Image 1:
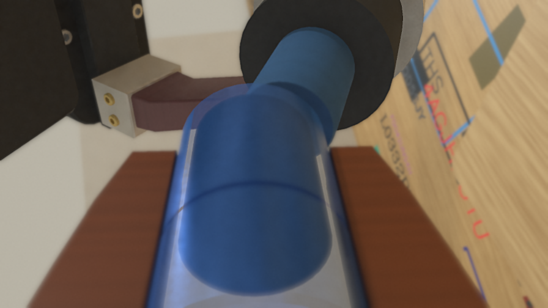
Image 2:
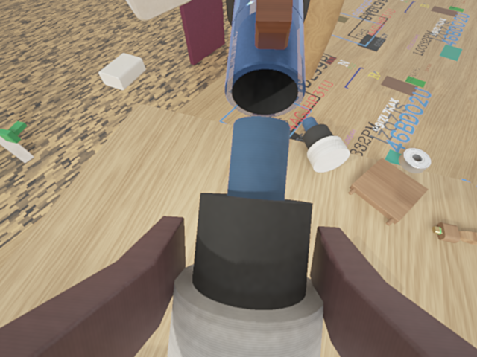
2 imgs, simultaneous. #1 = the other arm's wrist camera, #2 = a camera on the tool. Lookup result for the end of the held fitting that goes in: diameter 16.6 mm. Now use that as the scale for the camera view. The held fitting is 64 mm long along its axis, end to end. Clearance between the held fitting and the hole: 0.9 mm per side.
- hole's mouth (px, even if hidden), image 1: (253, 145)
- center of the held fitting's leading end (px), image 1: (286, 123)
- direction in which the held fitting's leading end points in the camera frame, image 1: [-0.27, 0.59, -0.76]
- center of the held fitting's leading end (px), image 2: (261, 124)
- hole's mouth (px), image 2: (264, 94)
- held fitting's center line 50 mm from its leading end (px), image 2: (247, 297)
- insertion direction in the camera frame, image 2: [0.07, -0.93, 0.35]
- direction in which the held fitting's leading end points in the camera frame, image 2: [0.09, -1.00, 0.03]
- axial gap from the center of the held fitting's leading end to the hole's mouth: 6.0 mm
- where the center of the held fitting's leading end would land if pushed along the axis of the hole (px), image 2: (262, 107)
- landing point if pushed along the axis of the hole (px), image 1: (289, 144)
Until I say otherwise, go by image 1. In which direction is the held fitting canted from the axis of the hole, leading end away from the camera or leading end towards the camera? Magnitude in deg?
away, 1°
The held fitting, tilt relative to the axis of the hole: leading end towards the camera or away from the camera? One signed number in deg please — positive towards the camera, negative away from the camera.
-1
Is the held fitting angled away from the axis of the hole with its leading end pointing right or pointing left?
left
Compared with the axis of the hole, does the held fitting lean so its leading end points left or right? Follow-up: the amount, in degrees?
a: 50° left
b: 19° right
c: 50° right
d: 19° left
d
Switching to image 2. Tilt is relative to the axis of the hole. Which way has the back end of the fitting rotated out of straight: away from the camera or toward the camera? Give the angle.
Away from the camera, 19°
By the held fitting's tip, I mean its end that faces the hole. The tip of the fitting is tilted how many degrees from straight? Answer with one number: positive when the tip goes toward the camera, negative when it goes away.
+19°
